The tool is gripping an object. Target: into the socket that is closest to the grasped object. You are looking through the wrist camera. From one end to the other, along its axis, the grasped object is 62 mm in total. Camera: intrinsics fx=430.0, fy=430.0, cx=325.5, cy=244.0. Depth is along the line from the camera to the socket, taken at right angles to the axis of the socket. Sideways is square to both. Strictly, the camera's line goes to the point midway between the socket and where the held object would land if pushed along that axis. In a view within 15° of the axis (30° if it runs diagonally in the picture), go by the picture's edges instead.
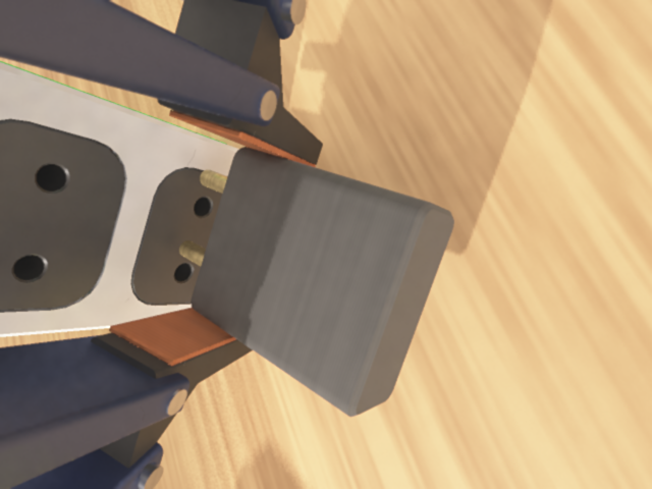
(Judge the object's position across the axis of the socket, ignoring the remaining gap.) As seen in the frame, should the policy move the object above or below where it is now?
Below

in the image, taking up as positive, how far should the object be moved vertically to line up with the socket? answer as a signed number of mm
-7 mm

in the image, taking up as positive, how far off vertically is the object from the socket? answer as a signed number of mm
+7 mm

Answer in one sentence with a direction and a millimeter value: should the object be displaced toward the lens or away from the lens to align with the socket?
It should be displaced 6 mm away from the lens.

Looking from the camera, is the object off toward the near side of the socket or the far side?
Near side
